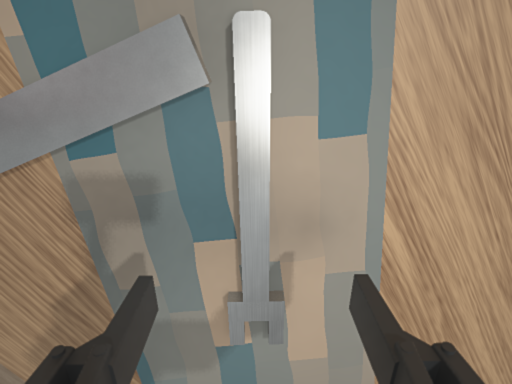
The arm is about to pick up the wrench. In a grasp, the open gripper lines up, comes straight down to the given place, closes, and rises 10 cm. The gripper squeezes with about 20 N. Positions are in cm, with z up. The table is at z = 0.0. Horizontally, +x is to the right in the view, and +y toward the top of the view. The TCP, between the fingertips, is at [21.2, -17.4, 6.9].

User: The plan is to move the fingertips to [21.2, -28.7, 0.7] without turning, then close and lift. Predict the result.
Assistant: It swings in the fingers, since they grip too far from its center of mass.

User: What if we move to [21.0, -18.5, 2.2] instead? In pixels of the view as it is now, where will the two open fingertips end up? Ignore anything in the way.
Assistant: [174, 257] and [324, 256]

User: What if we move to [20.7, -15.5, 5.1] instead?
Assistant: [151, 242] and [336, 241]
